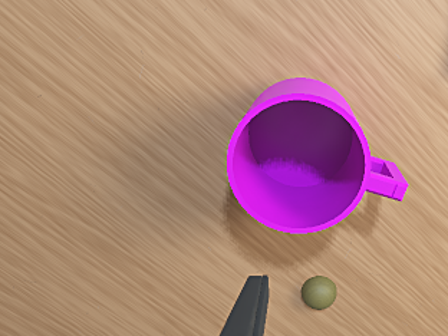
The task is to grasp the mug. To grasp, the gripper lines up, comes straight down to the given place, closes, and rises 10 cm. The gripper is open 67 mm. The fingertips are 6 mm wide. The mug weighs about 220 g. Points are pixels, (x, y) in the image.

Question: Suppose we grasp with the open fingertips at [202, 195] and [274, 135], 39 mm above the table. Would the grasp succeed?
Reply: Yes
